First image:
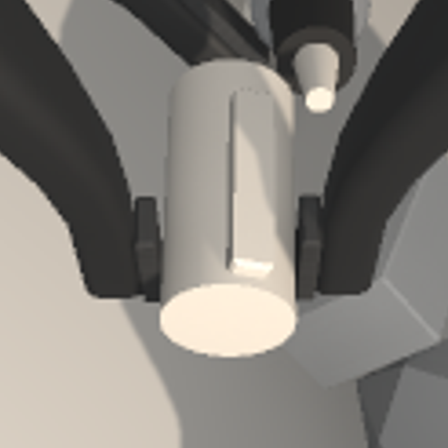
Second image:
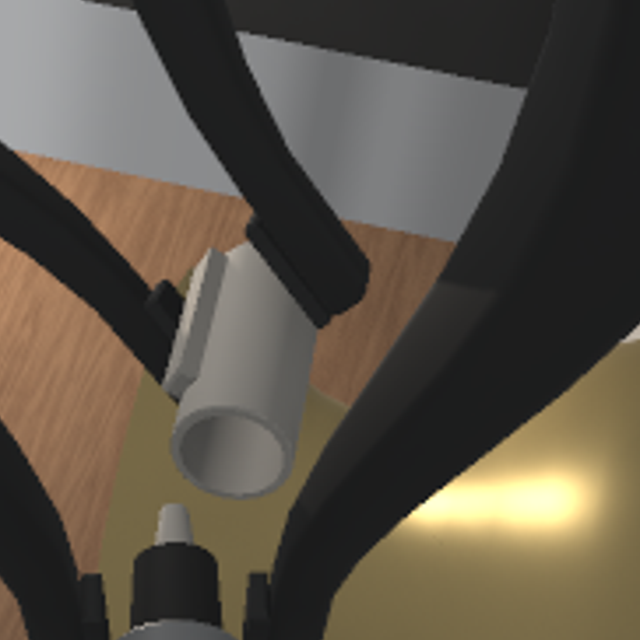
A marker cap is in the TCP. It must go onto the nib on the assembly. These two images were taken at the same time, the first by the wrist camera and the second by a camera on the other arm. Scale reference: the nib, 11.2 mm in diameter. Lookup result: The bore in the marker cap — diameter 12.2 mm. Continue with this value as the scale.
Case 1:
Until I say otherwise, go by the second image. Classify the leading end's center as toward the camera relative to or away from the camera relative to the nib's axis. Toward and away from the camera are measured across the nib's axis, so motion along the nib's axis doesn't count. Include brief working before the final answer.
The second image: leading end at (231, 456), nib at (174, 511)
The first image: leading end at (231, 101), nib at (319, 99)
Let g be the gap along the axis, d the offset away from the second image's camera, and s the offset to the right in the second image
s ≈ 6.9 mm
In the second image it looks 6.2 mm out along the axis: 0.82 g - 0.57 d + 0.02 s = 6.2
In the first image it looks -1.0 mm out along the axis: 0.57 g + 0.66 d + 0.48 s = -1.0
Solving: g = 1.8 mm, d = -8.1 mm
So: Toward

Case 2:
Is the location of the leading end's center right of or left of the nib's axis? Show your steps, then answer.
Leading end at (231, 456), nib at (174, 511)
Gap along the axis ≈ 1.8 mm
Pushed straight on, it lands at (231, 469)
Its miss has a component of 58.5 px right
Scale that way ≈ 8.45 px/mm
Offset = 58.5 / 8.45 = 6.9 mm
So: Right

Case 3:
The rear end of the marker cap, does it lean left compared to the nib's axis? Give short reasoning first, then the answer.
Leading end at (231, 456)
30 mm back along its center line: (267, 292)
If it were straight, that would be at (224, 260)
The difference has a component of 43.5 px right
At about 7.88 px/mm, that's 43.5 / 7.88 = 5.5 mm
Its rear end leans asin(5.5 / 30) = 11° that way, so its leading end points left
So: No

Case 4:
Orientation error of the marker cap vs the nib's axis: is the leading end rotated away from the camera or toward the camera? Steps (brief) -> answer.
Leading end at (231, 456)
30 mm back along its center line: (267, 292)
If it were straight, that would be at (224, 260)
The difference has a component of 27.8 px away from the camera
At about 5.97 px/mm, that's 27.8 / 5.97 = 4.7 mm
Its rear end leans asin(4.7 / 30) = 9° that way, so its leading end points toward the camera
So: Toward
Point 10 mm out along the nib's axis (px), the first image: (324, 151)
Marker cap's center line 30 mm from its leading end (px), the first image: (227, 318)
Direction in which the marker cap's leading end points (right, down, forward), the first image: [-0.01, -0.89, 0.46]
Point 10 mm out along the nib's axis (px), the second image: (173, 444)
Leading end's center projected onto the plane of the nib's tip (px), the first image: (231, 92)

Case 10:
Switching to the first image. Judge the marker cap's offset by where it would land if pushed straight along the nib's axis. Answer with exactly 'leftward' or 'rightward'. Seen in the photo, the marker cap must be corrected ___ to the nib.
rightward

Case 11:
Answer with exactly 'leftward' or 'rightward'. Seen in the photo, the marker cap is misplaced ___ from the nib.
leftward

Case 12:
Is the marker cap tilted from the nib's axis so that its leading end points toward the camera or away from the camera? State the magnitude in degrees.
Toward, 14°
